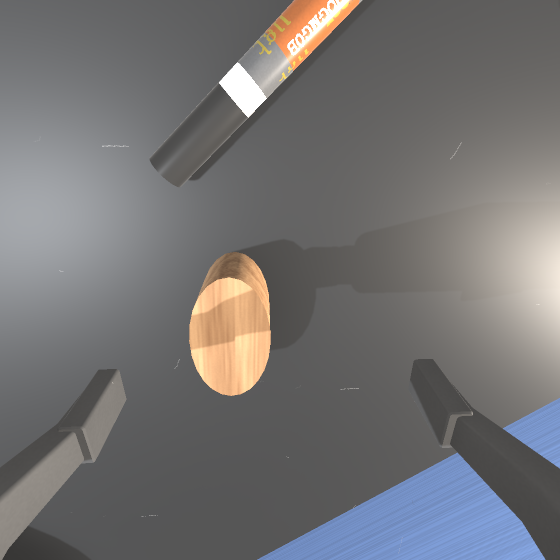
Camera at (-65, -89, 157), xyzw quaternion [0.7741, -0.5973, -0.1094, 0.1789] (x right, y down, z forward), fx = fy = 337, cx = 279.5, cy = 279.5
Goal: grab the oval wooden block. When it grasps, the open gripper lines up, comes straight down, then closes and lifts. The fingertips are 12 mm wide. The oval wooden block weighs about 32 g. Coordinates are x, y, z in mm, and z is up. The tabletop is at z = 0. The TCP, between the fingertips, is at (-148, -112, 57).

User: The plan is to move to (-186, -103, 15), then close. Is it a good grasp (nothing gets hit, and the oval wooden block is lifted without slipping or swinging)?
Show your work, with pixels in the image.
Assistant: Open fingertips: (130, 382) and (335, 375)
Their height above the table: 15 mm
Way in: clear.
The fingers overlap it by 17 mm from their tips.
They only catch its edge, so the first finger pushes it aside.
Answer: No

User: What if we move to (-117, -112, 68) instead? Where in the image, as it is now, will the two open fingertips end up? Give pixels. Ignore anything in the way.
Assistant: (117, 334) and (464, 324)

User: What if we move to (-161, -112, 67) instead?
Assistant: (109, 432) and (406, 420)

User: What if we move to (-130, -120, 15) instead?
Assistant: (178, 297) and (405, 292)

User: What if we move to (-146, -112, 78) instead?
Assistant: (97, 429) and (438, 416)
